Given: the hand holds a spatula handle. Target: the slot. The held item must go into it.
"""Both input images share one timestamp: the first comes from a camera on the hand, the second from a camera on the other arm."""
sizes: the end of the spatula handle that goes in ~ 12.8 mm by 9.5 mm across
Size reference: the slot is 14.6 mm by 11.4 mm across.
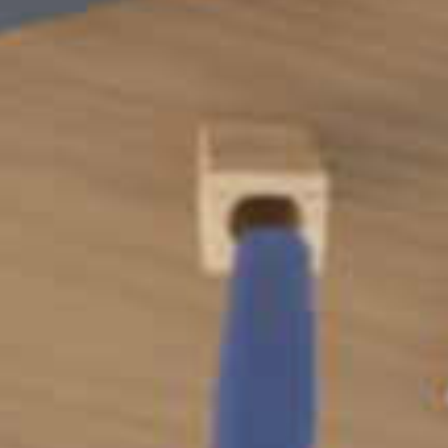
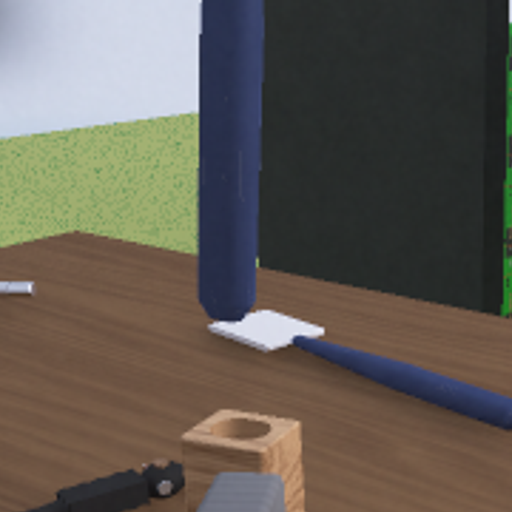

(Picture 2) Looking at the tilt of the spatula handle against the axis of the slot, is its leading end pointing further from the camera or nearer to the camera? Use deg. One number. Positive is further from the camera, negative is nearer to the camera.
0
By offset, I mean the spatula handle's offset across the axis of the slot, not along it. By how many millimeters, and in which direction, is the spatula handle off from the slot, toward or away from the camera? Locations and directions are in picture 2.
3.3 mm toward the camera
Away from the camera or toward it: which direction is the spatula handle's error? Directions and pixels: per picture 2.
Toward the camera.
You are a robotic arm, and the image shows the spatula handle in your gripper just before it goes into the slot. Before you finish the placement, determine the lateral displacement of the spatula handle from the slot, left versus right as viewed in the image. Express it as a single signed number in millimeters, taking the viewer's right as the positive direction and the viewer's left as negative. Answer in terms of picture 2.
-1.2 mm
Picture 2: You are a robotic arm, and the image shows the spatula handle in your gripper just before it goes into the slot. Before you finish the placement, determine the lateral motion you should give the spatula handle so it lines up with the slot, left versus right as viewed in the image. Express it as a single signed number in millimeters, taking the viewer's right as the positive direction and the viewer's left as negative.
+1.2 mm
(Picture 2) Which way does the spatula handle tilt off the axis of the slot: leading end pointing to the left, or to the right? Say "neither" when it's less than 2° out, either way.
left
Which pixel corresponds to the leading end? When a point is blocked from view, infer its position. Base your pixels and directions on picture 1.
(272, 248)
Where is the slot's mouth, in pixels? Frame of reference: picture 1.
(265, 224)
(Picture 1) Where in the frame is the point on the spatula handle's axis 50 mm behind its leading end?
(265, 377)
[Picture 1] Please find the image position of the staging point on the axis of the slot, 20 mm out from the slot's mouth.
(273, 255)
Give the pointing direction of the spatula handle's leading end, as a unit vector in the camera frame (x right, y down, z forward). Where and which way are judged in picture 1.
[0.09, -0.44, 0.90]
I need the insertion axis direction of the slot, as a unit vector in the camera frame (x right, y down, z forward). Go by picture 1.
[0.00, -0.39, 0.92]
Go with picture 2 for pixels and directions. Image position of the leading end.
(225, 317)
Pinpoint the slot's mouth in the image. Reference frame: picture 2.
(240, 428)
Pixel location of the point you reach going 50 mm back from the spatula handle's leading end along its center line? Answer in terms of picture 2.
(231, 79)
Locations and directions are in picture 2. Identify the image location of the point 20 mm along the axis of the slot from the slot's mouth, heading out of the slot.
(233, 347)
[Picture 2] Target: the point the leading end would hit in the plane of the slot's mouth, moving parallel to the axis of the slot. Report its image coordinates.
(236, 435)
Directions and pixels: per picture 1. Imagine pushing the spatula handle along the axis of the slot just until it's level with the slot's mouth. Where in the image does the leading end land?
(262, 205)
